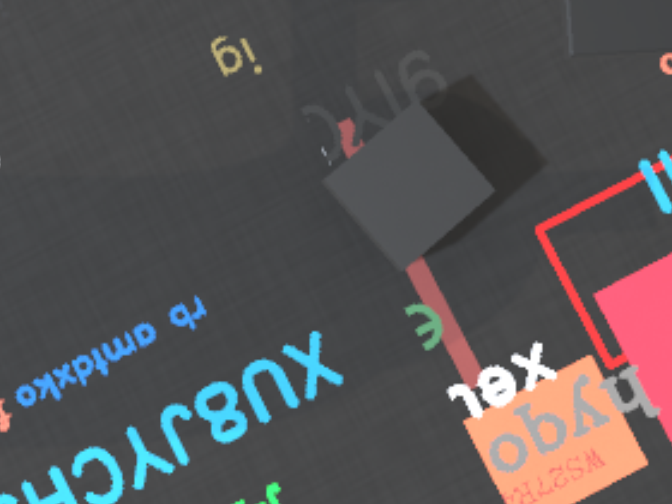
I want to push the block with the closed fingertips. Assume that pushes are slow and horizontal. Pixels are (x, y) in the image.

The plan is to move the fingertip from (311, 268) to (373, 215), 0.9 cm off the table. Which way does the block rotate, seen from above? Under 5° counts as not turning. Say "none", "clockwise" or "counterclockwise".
none
